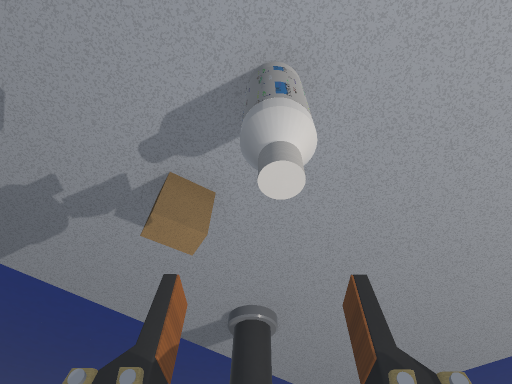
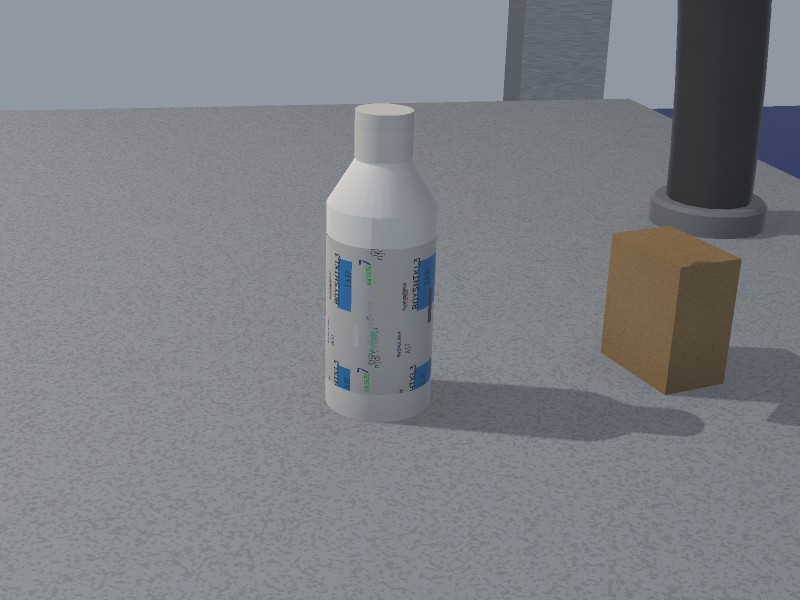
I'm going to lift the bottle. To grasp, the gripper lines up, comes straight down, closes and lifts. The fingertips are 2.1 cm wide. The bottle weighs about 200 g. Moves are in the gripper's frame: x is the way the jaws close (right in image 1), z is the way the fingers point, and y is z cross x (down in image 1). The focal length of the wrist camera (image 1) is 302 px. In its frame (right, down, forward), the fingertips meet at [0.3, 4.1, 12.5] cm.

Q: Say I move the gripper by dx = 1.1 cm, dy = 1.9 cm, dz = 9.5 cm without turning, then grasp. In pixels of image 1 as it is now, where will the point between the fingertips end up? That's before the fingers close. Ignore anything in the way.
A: [279, 188]

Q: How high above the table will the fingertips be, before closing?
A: 12.6 cm

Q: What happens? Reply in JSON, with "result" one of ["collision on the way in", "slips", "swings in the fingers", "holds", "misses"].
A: {"result": "slips"}

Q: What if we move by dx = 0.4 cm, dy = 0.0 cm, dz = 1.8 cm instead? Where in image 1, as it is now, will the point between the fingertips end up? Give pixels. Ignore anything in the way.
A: [273, 255]

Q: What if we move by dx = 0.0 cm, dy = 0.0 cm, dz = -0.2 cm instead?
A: [264, 294]

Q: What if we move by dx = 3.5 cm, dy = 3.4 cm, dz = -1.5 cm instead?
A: [344, 365]

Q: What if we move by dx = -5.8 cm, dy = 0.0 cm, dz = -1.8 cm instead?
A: [108, 332]
